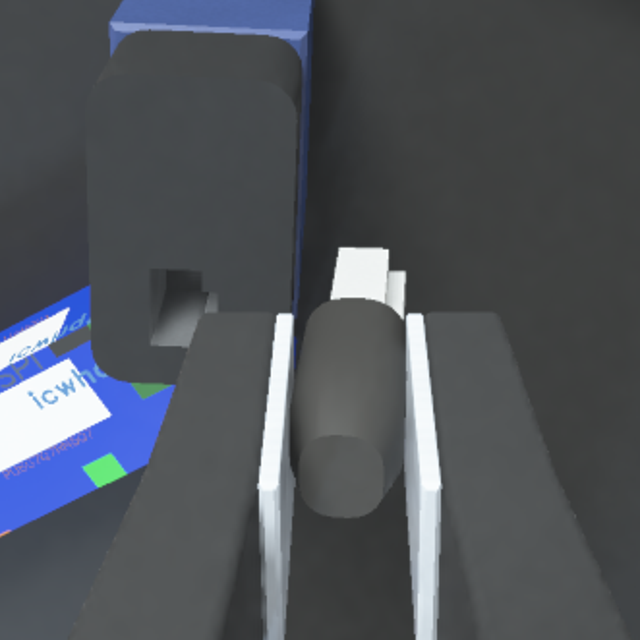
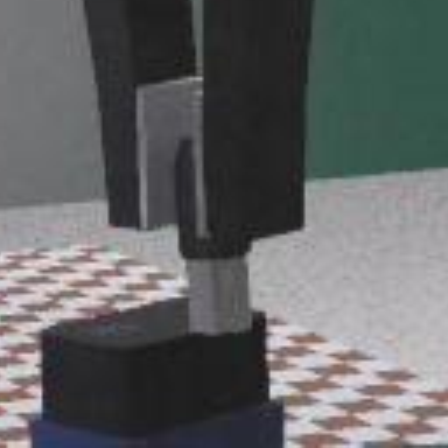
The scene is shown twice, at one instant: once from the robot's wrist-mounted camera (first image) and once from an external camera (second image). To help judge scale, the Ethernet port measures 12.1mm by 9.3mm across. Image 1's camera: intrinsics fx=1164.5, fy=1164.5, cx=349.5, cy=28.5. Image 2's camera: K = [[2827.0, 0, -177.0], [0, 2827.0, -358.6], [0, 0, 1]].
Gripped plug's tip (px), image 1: [364, 286]
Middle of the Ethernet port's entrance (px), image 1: [175, 308]
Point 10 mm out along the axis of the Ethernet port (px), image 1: [164, 350]
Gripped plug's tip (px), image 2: [222, 330]
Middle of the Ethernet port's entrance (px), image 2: [110, 329]
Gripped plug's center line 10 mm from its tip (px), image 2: [217, 280]
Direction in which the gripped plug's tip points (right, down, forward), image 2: [0.07, 0.99, -0.10]
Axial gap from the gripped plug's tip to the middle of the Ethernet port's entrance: 2.3 mm
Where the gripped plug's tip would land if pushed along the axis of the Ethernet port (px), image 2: [222, 341]
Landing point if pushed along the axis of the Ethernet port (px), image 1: [363, 277]
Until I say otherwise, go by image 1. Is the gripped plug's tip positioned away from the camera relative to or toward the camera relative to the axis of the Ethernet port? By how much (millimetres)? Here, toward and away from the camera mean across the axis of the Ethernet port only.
8.1 mm toward
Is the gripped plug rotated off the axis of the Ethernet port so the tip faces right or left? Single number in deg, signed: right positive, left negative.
4
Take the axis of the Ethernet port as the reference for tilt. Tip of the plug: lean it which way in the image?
Left
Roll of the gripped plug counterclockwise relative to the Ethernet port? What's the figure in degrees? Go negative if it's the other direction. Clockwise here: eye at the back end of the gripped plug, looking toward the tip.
3
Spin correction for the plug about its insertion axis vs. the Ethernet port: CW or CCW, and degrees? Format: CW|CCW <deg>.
CW 3
